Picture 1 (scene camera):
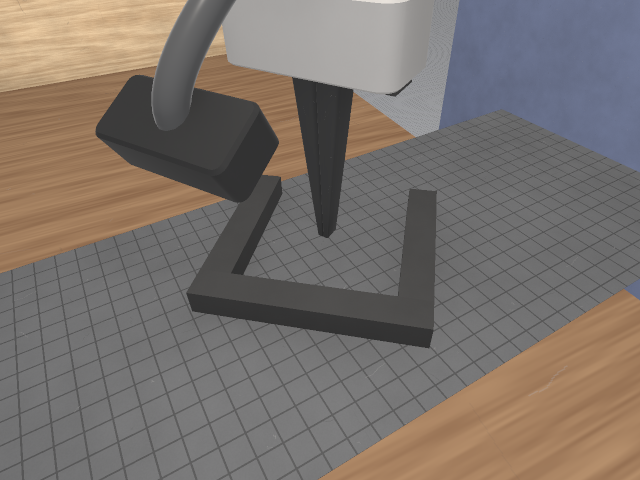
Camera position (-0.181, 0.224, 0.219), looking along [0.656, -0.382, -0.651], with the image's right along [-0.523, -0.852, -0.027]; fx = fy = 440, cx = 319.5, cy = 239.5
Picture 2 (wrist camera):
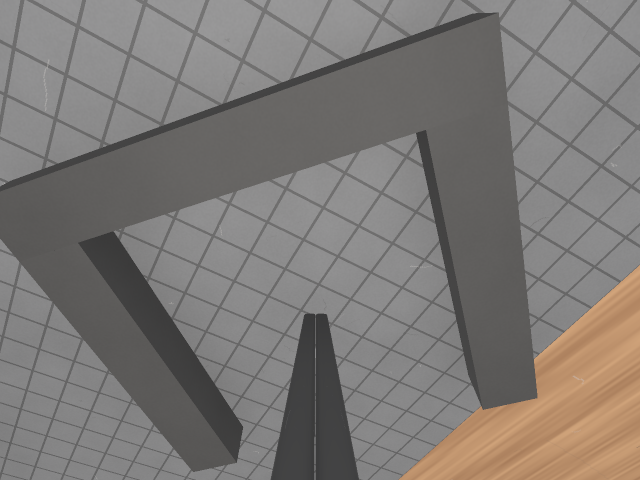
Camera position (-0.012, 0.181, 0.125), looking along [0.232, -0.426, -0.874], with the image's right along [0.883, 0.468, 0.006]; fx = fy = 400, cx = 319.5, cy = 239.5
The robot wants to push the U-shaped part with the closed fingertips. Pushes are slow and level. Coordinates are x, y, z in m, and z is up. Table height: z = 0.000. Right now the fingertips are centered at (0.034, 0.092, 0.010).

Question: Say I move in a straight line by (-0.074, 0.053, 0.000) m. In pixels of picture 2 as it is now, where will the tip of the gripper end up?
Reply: (167, 96)

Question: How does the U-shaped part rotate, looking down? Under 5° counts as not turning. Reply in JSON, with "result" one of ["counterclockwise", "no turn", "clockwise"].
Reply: {"result": "no turn"}
